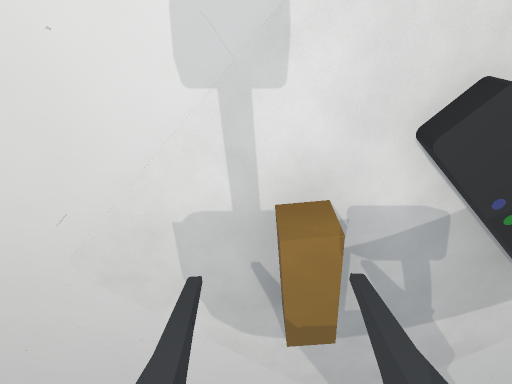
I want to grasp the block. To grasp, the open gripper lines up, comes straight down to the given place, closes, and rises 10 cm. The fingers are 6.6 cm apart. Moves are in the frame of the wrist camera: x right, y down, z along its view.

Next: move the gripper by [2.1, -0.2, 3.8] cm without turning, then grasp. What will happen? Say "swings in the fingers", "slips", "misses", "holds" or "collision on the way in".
holds

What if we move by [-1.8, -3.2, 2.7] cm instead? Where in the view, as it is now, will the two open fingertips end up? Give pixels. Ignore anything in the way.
[177, 204] and [299, 202]
